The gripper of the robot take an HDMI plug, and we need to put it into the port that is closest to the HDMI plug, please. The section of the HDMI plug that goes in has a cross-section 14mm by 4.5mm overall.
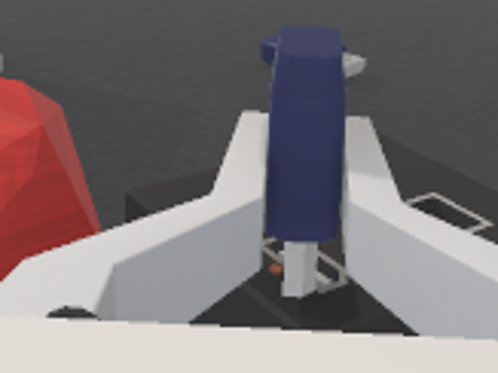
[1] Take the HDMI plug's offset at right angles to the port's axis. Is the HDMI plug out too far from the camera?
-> No
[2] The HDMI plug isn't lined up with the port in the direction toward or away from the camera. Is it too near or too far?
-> Too near
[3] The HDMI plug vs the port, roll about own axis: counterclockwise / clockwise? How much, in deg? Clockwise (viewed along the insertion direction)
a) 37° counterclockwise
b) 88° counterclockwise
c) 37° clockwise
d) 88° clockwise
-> c
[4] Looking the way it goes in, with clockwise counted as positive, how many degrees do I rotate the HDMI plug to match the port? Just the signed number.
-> -37
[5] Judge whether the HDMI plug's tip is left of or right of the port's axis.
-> left
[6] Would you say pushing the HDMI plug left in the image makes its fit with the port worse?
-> Yes
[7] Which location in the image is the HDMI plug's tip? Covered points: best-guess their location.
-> (299, 271)
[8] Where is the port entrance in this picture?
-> (305, 260)
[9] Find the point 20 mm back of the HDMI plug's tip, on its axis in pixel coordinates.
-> (305, 140)
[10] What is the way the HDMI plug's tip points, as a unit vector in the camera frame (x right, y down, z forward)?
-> [-0.04, 0.98, 0.18]
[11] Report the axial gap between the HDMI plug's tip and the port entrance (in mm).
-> 1.6
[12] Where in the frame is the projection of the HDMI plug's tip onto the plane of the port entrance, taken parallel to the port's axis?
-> (298, 281)
